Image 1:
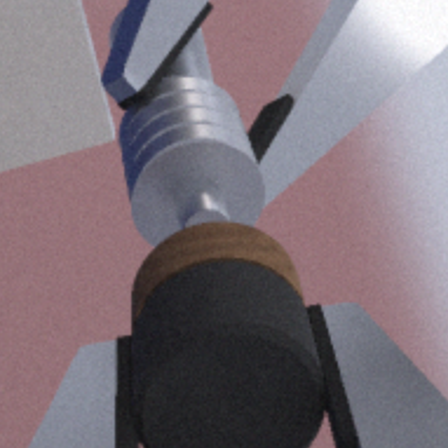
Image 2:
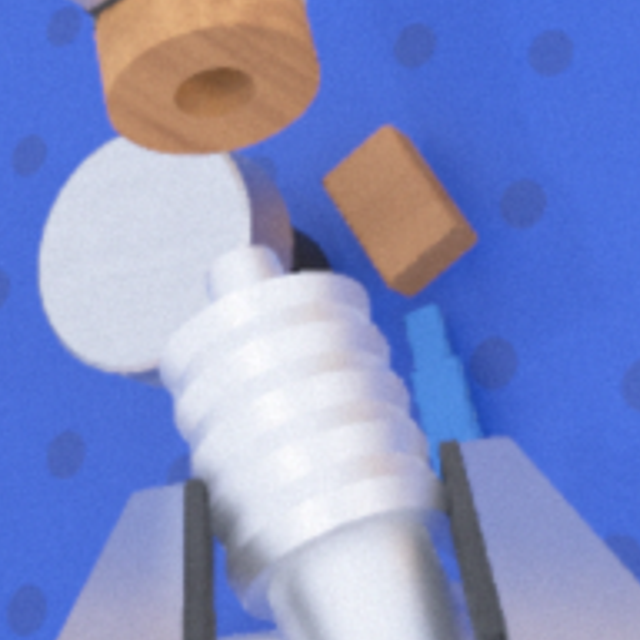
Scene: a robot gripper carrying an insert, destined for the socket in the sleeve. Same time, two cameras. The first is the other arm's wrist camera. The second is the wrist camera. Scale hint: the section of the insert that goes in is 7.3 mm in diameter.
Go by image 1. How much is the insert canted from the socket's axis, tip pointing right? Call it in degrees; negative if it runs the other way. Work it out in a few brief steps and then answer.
Tip at (206, 230)
30 mm back along its center line: (179, 127)
If it were straight, that would be at (195, 142)
The difference has a component of 13.5 px left
At about 6.04 px/mm, that's 13.5 / 6.04 = 2.2 mm
Its rear end leans asin(2.2 / 30) = 4° that way, so its tip points right
Final answer: 4

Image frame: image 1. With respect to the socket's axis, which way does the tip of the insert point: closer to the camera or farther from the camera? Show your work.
Tip at (206, 230)
30 mm back along its center line: (179, 127)
If it were straight, that would be at (195, 142)
The difference has a component of 18.1 px closer to the camera
At about 5.49 px/mm, that's 18.1 / 5.49 = 3.3 mm
Its rear end leans asin(3.3 / 30) = 6° that way, so its tip points farther from the camera
Final answer: Farther

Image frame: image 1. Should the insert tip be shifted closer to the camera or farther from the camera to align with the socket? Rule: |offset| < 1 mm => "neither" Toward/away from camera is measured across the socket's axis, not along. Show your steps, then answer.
Image 1: tip at (206, 230), socket at (216, 297)
Image 2: tip at (239, 267), socket at (215, 92)
Let g be the gap along the axis, d the offset away from image 1's camera, and s the offset to the right in image 1
s ≈ -0.1 mm
In image 1 it looks 9.5 mm out along the axis: 0.53 g - 0.85 d = 9.5
In image 2 it looks 16.7 mm out along the axis: 0.81 g + 0.31 d - 0.5 s = 16.7
Solving: g = 20.0 mm, d = 1.3 mm
Final answer: Closer
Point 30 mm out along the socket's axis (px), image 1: (201, 190)
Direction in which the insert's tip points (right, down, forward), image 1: [0.22, 0.38, -0.90]
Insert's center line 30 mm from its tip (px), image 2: (345, 556)
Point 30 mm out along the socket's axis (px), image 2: (269, 354)
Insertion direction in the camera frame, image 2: [-0.24, -0.75, 0.61]
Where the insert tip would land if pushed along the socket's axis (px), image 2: (205, 99)
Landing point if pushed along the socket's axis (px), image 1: (216, 305)

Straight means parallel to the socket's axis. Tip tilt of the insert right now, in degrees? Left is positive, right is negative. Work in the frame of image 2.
+8°
